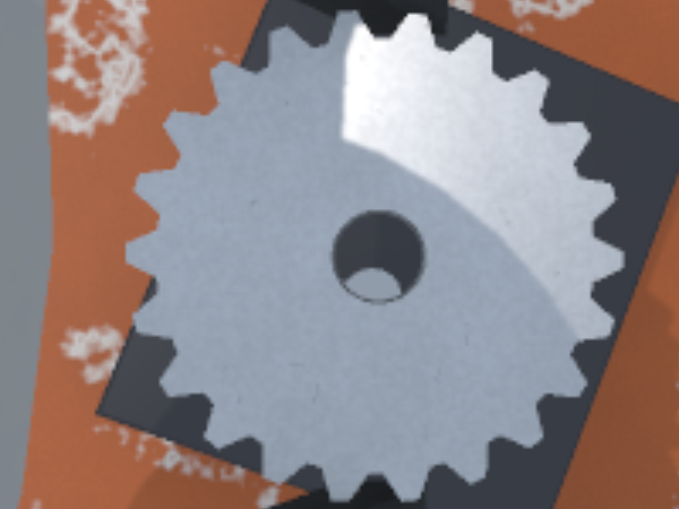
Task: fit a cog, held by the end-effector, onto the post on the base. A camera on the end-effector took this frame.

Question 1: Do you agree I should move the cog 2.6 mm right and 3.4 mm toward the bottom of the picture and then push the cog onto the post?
No. Tilt the cog's rear end 4 degrees right and 3 degrees toward the top of the picture, pivoting on its leading end. Then make that move, and push it straight on.
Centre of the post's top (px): x=372, y=298
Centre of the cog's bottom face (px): x=378, y=256
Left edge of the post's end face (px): x=342, y=297
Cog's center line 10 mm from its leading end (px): x=378, y=256
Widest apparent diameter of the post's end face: 59 px
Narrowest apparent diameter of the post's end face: 58 px
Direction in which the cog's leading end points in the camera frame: [-0.13, 0.00, 0.99]
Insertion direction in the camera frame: [-0.20, 0.05, 0.98]
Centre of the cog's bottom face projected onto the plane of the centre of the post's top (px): x=353, y=273
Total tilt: 5 degrees
